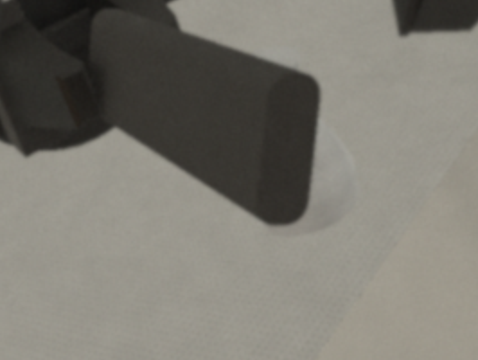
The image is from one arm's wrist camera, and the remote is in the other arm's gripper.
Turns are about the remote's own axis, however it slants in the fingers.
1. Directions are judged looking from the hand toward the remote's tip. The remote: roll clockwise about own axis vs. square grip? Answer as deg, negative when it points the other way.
-27
